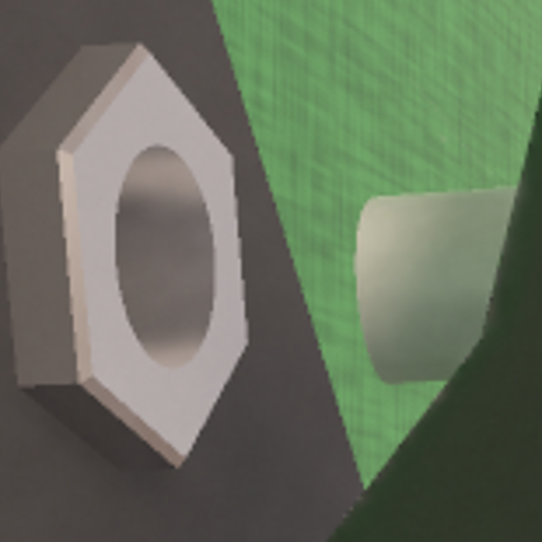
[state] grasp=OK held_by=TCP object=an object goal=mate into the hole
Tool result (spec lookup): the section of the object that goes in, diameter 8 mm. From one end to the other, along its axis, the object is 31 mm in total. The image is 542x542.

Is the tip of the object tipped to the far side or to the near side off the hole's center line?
Near side
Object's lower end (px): [383, 291]
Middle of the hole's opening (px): [167, 257]
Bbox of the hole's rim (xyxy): [114, 146, 215, 368]
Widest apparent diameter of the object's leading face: 188 px
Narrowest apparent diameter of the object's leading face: 50 px
